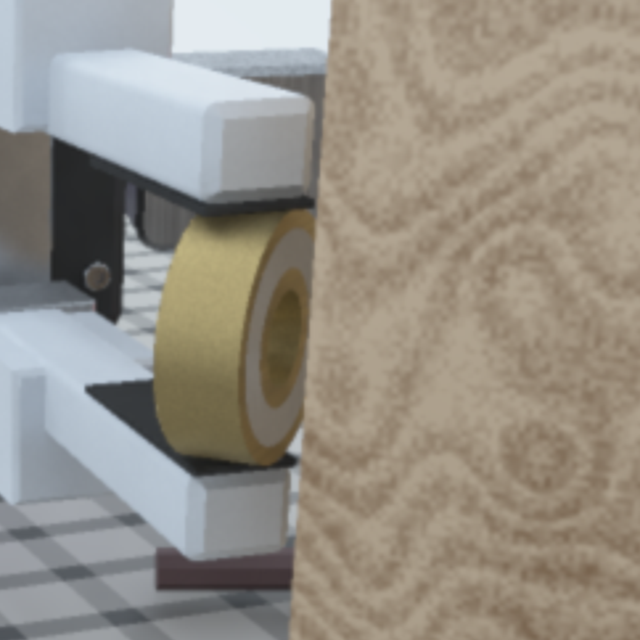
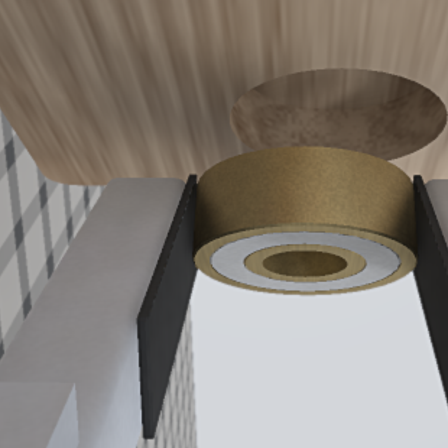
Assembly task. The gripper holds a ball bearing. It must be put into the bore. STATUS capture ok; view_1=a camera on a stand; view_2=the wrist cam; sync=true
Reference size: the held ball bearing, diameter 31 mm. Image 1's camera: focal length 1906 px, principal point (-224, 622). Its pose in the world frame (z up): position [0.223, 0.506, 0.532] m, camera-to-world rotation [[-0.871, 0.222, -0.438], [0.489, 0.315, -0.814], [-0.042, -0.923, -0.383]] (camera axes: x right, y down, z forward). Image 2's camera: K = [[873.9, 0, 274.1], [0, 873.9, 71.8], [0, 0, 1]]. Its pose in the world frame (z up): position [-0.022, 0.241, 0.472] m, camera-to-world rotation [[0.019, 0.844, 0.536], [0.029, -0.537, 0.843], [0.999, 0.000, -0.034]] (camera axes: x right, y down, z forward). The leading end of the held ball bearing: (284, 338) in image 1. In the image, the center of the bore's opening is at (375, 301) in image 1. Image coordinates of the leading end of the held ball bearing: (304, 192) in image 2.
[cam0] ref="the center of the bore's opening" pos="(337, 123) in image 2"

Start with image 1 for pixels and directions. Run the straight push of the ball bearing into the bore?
Not yet. Shift the ball bearing 5 mm toward the top of the picture and 1 mm further from the camera. Then slide it straight in.
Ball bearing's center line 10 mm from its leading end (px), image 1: (206, 330)
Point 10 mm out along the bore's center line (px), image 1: (293, 294)
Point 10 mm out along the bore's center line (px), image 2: (339, 186)
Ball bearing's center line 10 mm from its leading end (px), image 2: (304, 260)
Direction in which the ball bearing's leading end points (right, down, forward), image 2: [0.02, -0.87, 0.50]
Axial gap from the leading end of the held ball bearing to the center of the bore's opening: 10 mm
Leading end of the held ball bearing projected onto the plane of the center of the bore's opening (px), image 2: (304, 130)
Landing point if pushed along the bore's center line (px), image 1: (365, 346)

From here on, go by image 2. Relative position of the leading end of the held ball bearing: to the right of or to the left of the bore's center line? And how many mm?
5 mm left
